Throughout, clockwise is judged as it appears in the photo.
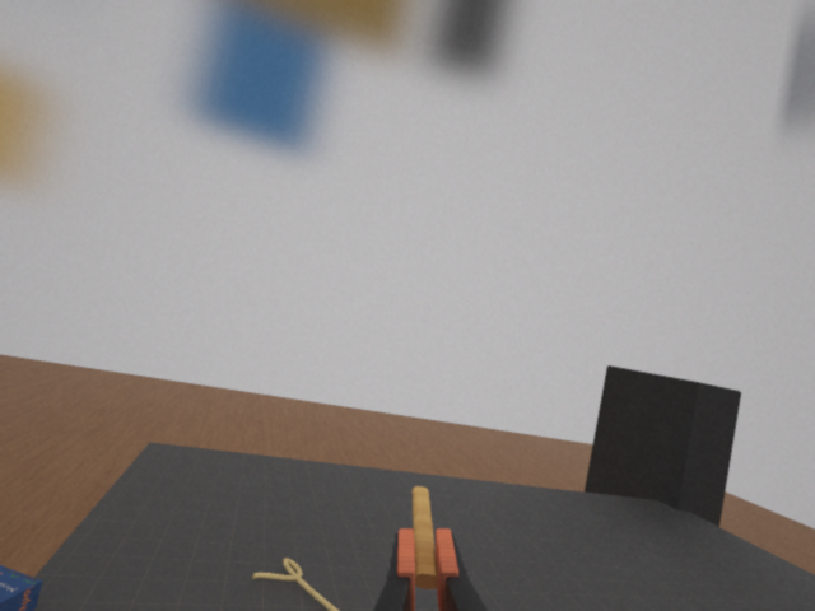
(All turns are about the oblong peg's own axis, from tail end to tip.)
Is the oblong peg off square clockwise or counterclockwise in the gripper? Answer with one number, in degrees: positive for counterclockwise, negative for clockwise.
-7
